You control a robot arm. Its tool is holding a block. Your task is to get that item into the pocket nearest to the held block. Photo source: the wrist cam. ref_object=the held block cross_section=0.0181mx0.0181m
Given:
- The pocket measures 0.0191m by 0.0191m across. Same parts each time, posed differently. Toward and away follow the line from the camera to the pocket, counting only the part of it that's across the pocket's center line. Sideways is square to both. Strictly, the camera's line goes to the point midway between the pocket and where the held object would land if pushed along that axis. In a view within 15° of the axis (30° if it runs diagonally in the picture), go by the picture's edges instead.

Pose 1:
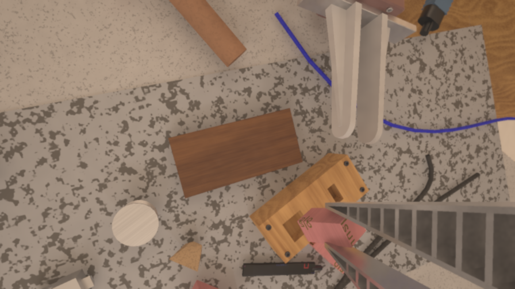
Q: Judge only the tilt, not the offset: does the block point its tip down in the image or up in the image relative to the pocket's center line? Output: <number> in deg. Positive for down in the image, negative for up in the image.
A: 12
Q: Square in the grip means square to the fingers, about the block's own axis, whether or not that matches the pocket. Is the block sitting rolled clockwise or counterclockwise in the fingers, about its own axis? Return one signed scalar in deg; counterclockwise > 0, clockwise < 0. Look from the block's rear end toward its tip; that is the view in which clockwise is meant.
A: 27
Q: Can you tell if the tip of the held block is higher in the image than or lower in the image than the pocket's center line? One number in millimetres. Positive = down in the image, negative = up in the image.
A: -5.5
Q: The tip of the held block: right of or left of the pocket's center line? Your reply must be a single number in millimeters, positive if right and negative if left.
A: 3.7
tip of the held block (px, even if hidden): (309, 224)
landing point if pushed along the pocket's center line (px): (301, 219)

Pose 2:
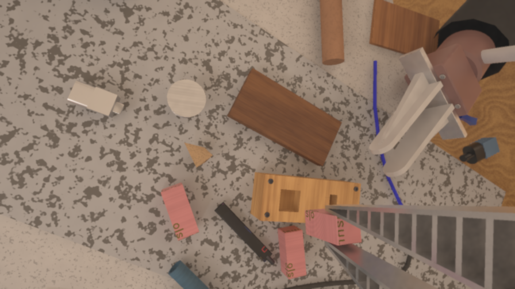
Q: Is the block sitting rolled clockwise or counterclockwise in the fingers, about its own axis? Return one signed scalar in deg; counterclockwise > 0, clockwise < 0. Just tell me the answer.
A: 0
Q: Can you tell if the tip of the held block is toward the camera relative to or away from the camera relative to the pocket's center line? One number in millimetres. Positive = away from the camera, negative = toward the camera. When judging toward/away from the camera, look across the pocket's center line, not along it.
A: 12.8
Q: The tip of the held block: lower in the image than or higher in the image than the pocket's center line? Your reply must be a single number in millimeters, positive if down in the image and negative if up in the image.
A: 6.9
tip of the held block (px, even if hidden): (315, 221)
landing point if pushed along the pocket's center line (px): (299, 213)

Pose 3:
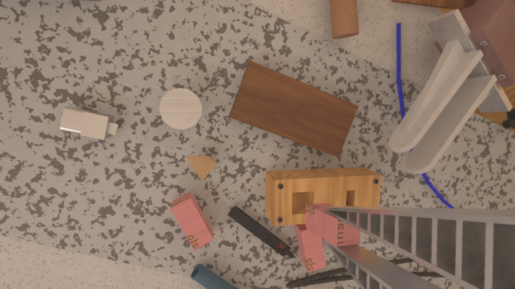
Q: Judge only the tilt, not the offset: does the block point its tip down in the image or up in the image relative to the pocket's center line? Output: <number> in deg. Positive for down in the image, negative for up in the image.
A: 7
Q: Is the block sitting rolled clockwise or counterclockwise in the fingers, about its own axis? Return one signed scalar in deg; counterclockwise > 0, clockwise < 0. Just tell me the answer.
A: 0
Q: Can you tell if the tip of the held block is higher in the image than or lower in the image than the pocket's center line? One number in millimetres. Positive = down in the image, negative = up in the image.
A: 4.3
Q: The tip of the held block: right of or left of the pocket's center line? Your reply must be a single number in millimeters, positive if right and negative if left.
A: 4.9
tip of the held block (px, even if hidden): (316, 214)
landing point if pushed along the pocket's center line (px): (308, 207)

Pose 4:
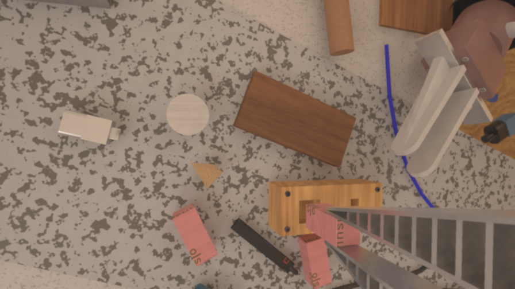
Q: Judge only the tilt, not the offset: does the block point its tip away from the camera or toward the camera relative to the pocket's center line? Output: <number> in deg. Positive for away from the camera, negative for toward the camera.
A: 0
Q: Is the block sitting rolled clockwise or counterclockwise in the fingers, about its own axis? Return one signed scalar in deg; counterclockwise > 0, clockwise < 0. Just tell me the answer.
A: 0
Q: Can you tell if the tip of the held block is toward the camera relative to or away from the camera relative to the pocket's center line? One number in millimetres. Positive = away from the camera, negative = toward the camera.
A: 0.0
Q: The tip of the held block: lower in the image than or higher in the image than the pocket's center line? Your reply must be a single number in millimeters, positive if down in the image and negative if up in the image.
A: 0.0
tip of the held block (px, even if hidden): (316, 214)
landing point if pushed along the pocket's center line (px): (309, 211)

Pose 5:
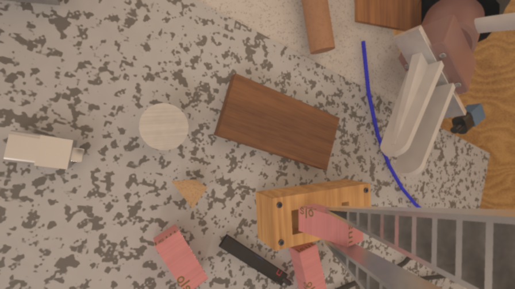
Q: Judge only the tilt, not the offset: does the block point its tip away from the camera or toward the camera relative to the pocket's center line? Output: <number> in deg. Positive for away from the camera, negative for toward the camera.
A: -13
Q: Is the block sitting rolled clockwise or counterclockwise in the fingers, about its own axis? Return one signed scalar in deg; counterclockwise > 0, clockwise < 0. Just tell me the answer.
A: 0
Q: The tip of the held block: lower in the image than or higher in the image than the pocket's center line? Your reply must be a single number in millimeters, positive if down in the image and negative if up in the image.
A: -4.1
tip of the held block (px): (306, 216)
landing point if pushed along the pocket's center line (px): (303, 215)

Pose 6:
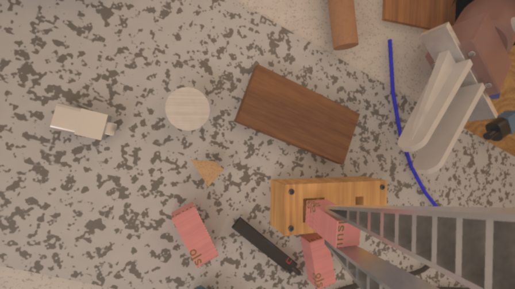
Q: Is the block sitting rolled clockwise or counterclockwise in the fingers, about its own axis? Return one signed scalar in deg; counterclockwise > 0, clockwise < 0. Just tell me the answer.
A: 0
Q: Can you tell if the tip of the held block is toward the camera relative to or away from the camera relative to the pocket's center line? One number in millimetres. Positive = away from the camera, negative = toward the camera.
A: 0.0
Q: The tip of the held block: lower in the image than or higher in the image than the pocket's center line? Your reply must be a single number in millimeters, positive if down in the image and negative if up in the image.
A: 0.0
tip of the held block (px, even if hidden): (315, 210)
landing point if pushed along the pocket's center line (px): (313, 209)

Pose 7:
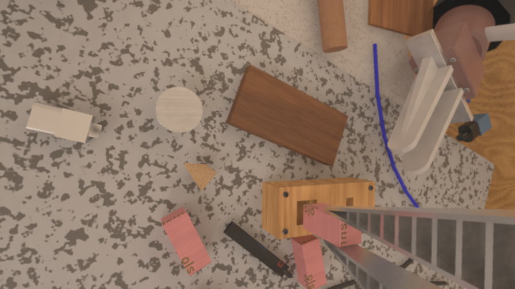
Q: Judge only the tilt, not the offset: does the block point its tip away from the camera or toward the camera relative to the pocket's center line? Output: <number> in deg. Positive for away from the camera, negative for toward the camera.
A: 0
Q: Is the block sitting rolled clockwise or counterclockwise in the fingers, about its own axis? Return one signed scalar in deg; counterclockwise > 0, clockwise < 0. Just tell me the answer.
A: 0
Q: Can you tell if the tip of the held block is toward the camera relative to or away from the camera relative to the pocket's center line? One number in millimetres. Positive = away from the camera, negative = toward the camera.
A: 2.5
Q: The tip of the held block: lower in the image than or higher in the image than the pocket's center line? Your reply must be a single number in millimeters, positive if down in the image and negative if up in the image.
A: 0.5
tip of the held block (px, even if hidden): (312, 215)
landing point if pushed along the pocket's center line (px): (309, 213)

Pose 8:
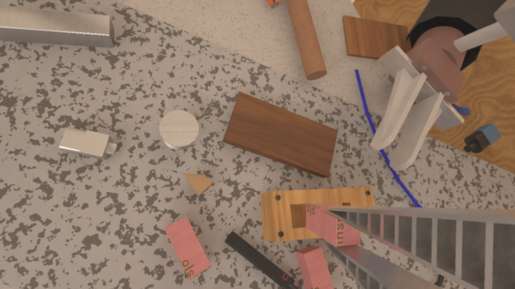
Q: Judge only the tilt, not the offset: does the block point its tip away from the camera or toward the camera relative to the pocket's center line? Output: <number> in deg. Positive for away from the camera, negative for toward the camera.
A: -1
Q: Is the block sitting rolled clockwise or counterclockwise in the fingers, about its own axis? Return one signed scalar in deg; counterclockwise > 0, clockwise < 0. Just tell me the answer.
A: 0
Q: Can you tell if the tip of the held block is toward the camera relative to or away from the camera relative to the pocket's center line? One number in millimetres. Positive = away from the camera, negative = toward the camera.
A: 6.2
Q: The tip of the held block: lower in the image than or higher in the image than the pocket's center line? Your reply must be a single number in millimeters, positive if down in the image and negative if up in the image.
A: -0.3
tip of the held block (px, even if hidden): (316, 214)
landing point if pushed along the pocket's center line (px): (308, 215)
